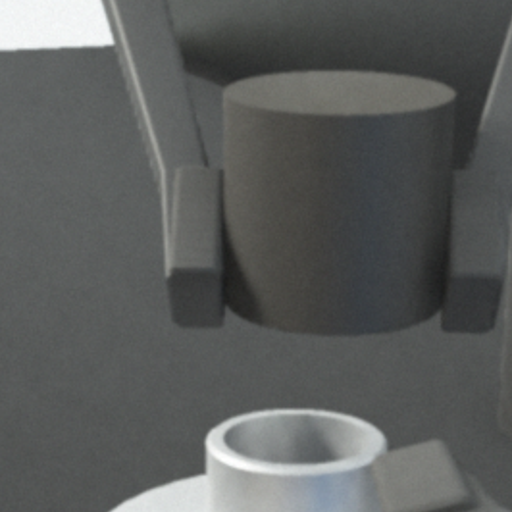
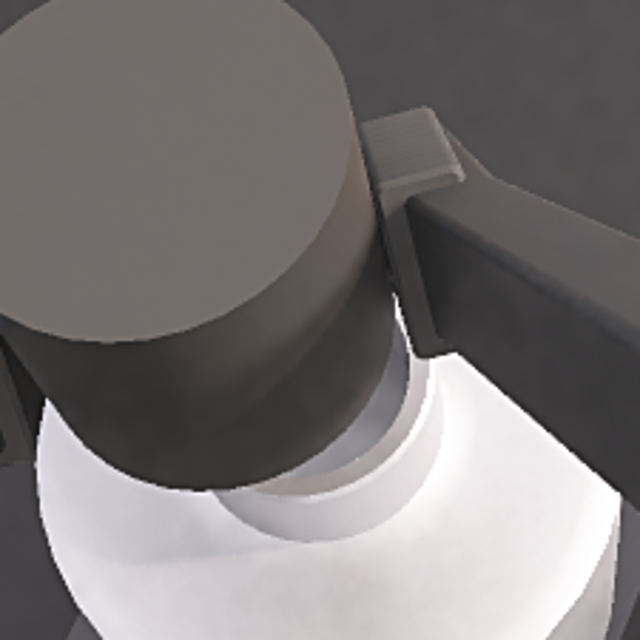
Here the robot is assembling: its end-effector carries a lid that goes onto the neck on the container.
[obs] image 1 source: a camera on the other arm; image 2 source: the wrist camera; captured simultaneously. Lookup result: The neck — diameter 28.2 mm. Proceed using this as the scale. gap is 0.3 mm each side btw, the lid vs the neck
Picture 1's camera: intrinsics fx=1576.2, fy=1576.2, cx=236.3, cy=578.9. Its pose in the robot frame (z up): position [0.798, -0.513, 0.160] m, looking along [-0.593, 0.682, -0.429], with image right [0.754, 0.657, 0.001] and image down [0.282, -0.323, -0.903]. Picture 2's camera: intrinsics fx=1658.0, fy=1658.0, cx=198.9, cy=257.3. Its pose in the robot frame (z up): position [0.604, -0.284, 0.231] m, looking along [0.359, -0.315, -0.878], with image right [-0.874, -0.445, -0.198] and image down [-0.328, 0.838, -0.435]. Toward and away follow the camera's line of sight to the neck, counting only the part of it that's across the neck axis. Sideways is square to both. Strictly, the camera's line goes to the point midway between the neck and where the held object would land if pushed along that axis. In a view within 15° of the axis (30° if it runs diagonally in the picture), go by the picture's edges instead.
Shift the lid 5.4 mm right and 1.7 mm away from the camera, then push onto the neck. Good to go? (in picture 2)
Not yet. Swing the lid's back end 2° towards the camera, pivoting on its bottom. Then make that move, and guide it straight on.
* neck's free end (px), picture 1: (296, 438)
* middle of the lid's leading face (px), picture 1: (333, 301)
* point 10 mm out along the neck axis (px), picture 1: (297, 376)
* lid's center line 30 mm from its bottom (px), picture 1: (339, 97)
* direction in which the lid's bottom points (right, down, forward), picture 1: [0.00, 0.89, 0.46]
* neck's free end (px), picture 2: (297, 370)
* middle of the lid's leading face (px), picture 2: (216, 322)
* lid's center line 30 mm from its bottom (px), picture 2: (138, 150)
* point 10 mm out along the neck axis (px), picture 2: (282, 332)
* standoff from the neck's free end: 21.2 mm
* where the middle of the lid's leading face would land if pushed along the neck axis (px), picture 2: (255, 405)
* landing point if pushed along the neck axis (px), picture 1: (329, 433)
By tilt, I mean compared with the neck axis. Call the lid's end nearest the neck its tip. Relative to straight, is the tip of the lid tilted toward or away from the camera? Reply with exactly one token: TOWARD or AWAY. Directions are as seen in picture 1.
AWAY
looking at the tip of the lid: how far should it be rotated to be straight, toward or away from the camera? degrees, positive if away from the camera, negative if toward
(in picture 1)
-2°
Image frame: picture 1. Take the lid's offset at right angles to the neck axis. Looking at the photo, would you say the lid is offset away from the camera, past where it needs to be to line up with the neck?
Yes
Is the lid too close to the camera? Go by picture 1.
No.
